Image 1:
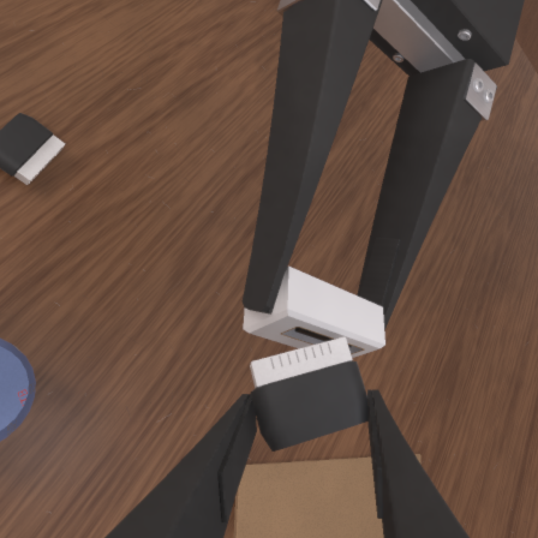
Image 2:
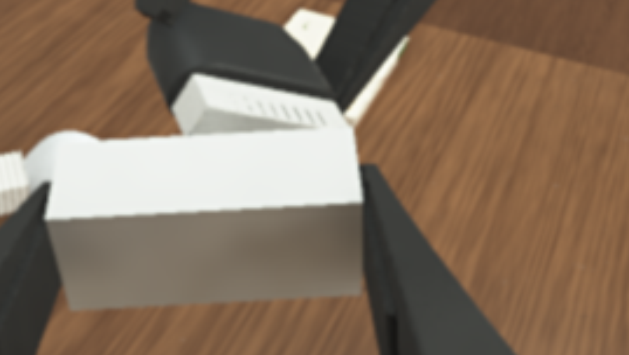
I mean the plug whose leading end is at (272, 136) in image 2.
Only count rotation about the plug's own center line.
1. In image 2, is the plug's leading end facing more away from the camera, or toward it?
toward
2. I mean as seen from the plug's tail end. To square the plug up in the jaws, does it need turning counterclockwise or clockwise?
counterclockwise
